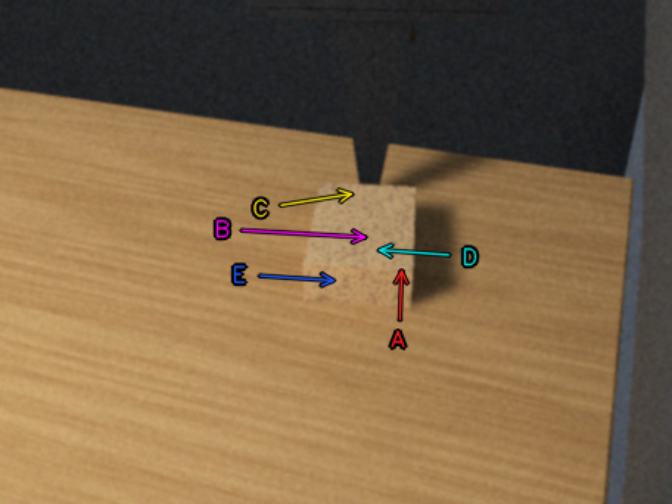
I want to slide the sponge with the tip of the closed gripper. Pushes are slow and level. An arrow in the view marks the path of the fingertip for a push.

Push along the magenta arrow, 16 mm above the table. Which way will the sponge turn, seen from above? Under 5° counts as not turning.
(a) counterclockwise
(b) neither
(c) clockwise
b
